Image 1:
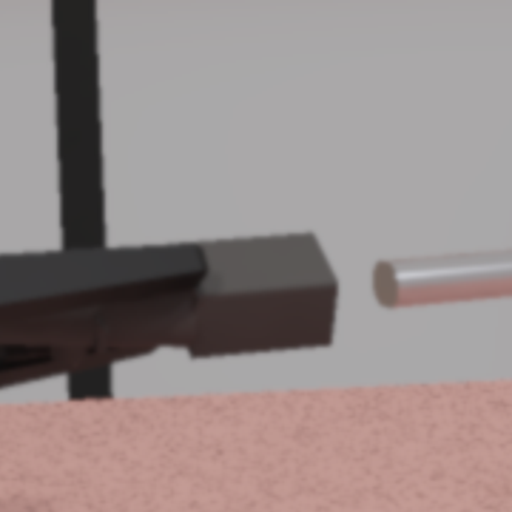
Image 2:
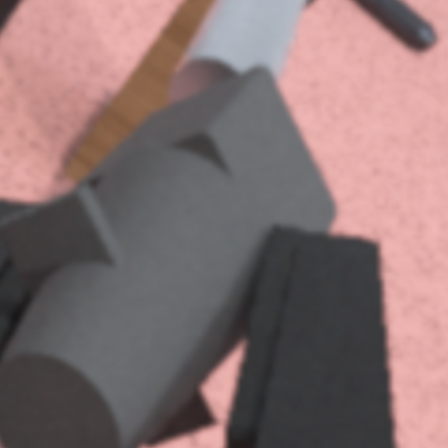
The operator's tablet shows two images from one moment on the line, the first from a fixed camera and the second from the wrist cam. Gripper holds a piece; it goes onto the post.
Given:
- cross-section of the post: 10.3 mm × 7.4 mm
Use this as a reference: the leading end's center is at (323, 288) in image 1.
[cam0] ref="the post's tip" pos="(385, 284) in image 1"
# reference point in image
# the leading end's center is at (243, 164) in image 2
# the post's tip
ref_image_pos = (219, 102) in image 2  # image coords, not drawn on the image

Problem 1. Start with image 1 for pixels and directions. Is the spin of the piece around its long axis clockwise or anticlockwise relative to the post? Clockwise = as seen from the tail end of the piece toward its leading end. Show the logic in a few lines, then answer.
Across its leading end, its midline runs from (319, 320) to (326, 256)
Matched to the post, that would run from (324, 327) to (321, 249)
So it's rolled about 28° clockwise
Final answer: Clockwise

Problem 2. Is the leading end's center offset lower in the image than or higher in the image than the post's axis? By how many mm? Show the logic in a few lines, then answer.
Leading end at (323, 288), post at (385, 284)
Gap along the axis ≈ 12.3 mm
Pushed straight on, it lands at (395, 282)
Its miss has a component of 1.7 px toward the top of the picture
Scale that way ≈ 6.33 px/mm
Offset = 1.7 / 6.33 = 0.3 mm
Final answer: Higher, 0.3 mm

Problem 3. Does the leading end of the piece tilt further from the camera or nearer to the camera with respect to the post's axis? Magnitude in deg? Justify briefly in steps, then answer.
If it were straight, the piece would be seen about 68° from end-on
It's seen about 74° from end-on
Its tail end leans 74 - 68 = 6° further from the camera, so its leading end points nearer to the camera
Final answer: Nearer, 6°

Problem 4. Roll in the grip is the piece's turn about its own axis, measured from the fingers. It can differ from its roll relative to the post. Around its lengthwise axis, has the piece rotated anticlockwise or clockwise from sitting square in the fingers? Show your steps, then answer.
Across its leading end, its midline runs from (319, 320) to (326, 256)
Square in the fingers, that would run from (314, 305) to (331, 271)
So it's rolled about 31° anticlockwise
Final answer: Anticlockwise

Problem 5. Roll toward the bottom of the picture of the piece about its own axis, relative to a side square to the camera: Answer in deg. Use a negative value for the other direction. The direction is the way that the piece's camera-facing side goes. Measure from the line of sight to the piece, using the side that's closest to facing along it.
35

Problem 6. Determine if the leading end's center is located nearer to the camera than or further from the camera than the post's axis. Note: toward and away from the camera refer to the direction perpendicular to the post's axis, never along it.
Nearer

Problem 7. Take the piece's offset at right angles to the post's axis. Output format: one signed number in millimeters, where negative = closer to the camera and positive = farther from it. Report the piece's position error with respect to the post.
-4.1
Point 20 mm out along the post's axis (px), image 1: (267, 295)
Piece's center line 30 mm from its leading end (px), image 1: (133, 305)
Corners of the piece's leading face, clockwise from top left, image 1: (313, 229), (340, 283), (332, 348), (306, 293)
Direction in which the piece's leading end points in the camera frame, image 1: [0.94, -0.06, 0.34]
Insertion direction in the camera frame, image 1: [0.89, -0.06, 0.44]
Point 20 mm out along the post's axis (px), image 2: (187, 175)
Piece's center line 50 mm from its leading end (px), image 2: (60, 416)
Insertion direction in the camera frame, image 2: [0.11, -0.22, 0.97]
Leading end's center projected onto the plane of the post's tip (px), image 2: (258, 120)

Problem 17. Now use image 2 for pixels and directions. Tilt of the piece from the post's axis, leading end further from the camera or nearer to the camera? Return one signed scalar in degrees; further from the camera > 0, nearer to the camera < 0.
1
